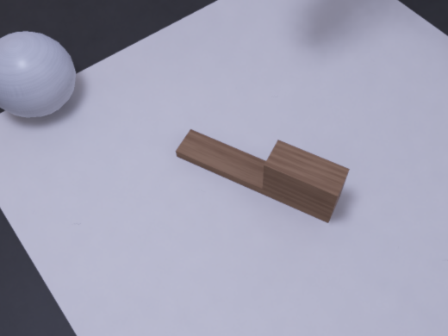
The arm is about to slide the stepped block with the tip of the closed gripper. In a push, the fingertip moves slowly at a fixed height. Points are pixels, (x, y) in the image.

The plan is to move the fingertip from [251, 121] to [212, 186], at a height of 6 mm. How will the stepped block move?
It slides, and turns counterclockwise by about 35° (seen from above).
